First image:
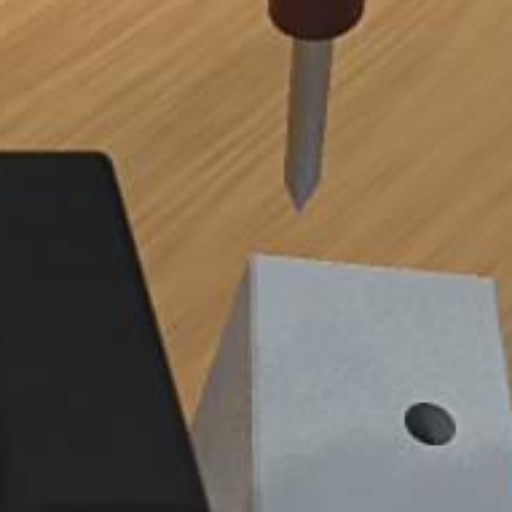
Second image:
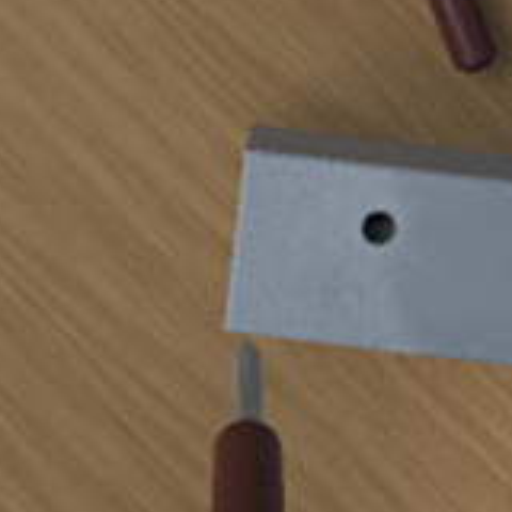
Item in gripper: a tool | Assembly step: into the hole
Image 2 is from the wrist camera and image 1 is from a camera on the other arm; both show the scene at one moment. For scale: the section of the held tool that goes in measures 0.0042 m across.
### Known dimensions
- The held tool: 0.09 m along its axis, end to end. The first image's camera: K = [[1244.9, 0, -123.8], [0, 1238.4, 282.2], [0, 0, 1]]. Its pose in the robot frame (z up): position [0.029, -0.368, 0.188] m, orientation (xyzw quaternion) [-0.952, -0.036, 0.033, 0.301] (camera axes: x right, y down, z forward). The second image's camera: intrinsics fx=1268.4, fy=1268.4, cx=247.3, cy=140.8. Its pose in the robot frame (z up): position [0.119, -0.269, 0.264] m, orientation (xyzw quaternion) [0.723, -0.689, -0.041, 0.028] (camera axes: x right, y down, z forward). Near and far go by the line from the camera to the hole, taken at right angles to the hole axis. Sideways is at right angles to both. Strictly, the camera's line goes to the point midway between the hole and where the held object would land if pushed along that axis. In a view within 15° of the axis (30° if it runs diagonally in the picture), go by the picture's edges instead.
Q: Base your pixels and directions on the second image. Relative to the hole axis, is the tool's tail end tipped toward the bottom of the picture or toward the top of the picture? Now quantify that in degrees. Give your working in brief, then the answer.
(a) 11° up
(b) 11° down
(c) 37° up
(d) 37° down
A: Tip at (247, 340)
30 mm back along its center line: (247, 434)
If it were straight, that would be at (243, 396)
The difference has a component of 39.3 px toward the bottom of the picture
At about 7.13 px/mm, that's 39.3 / 7.13 = 5.5 mm
Its tail end leans asin(5.5 / 30) = 11° that way, so its tip points toward the top of the picture
Answer: b
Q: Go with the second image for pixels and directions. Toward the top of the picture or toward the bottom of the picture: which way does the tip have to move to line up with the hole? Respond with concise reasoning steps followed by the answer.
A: Tip at (247, 340), hole at (378, 228)
Gap along the axis ≈ 14.5 mm
Pushed straight in, it lands at (249, 318)
Its miss has a component of 91.0 px toward the bottom of the picture
Scale that way ≈ 5.78 px/mm
Offset = 91.0 / 5.78 = 15.7 mm
Answer: up
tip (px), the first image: (299, 209)
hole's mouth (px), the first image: (429, 424)
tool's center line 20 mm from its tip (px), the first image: (308, 101)
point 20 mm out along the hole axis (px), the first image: (489, 335)
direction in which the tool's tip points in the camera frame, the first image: [0.22, 0.55, 0.80]
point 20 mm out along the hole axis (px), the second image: (389, 249)
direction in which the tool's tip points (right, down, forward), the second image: [0.00, -0.28, 0.96]
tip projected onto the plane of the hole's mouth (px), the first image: (273, 277)
